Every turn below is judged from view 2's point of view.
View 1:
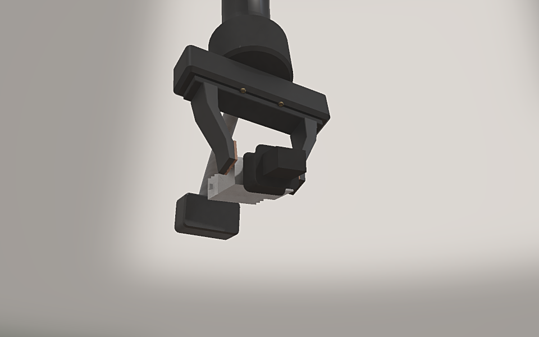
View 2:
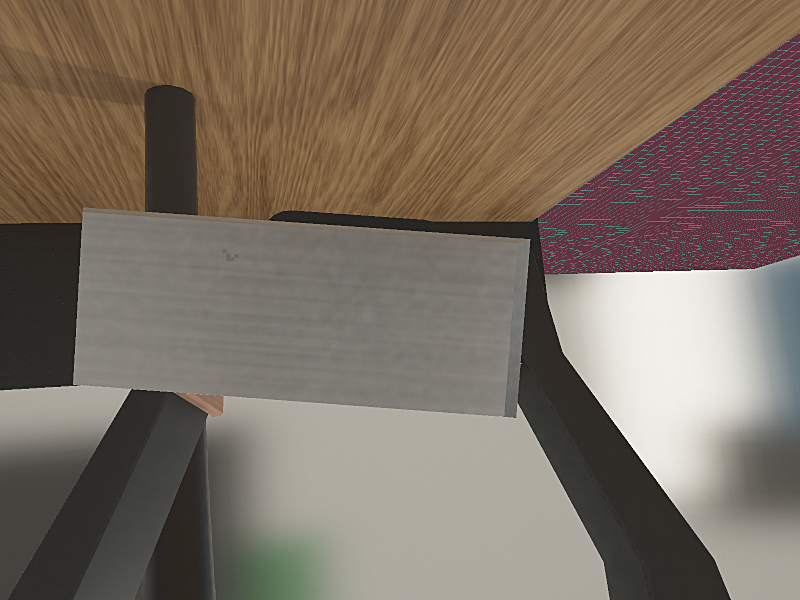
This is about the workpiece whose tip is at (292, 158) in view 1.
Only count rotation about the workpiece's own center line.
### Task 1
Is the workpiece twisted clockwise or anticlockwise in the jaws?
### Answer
Clockwise
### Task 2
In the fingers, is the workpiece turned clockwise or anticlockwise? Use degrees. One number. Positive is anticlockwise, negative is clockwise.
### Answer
-9
